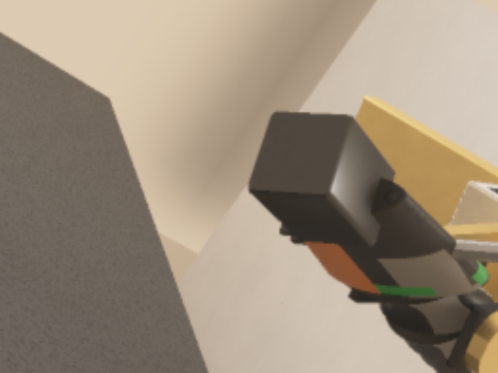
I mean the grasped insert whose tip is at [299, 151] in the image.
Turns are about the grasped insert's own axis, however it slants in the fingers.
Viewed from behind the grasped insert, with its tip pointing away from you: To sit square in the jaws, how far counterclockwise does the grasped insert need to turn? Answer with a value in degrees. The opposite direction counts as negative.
25.4
